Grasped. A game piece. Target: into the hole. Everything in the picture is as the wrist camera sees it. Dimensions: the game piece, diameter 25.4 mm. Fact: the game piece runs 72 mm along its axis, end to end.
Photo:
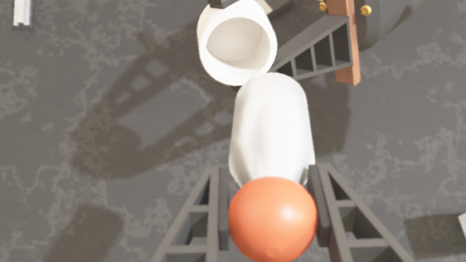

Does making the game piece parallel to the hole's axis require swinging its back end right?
yes
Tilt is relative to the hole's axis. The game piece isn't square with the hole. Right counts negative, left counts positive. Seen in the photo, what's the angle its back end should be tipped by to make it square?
-9°
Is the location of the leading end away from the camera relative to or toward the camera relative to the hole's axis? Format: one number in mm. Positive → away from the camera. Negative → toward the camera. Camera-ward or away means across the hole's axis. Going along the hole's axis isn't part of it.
10.4
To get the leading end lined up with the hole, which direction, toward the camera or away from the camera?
toward
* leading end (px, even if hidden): (270, 105)
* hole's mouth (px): (238, 50)
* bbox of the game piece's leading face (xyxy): [236, 73, 305, 134]
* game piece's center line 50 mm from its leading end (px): (271, 193)
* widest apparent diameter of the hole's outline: 65 px
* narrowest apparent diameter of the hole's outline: 62 px
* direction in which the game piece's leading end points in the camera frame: [0.05, -0.62, 0.78]
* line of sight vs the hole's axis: 22°
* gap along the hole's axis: 31.8 mm
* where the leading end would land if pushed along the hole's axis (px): (258, 69)
